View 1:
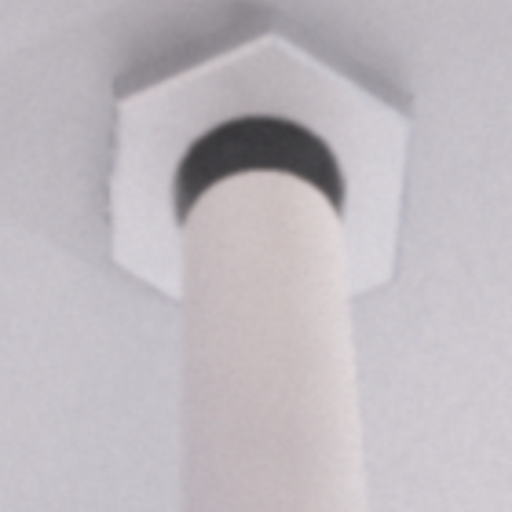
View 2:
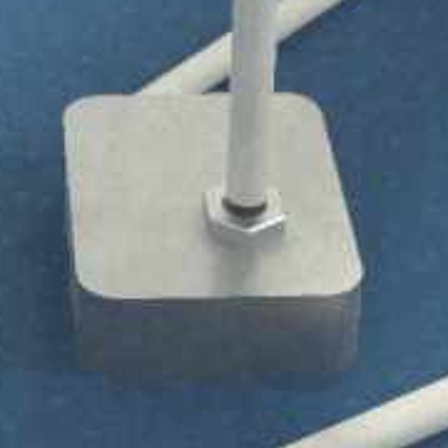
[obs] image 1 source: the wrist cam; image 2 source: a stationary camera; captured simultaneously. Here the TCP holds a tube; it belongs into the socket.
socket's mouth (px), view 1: [259, 196]
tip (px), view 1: [262, 245]
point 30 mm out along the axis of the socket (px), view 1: [269, 467]
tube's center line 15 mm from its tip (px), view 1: [267, 376]
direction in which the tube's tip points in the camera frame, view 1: [0.00, -0.46, 0.89]
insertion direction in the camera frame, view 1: [0.00, -0.46, 0.89]
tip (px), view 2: [246, 194]
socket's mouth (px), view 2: [244, 203]
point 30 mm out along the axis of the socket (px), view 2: [249, 78]
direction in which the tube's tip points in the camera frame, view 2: [0.02, 0.90, 0.43]
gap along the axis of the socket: 3.3 mm
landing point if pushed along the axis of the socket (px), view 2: [246, 207]
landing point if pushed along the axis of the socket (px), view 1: [261, 219]
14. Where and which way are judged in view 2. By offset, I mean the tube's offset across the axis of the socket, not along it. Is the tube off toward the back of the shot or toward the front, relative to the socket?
Toward the front
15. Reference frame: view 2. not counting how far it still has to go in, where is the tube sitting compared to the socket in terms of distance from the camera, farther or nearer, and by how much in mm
nearer, 1.3 mm
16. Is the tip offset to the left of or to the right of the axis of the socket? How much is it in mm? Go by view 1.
right, 0.1 mm
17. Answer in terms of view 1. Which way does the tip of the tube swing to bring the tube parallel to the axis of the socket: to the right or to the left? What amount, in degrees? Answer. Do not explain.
0 degrees
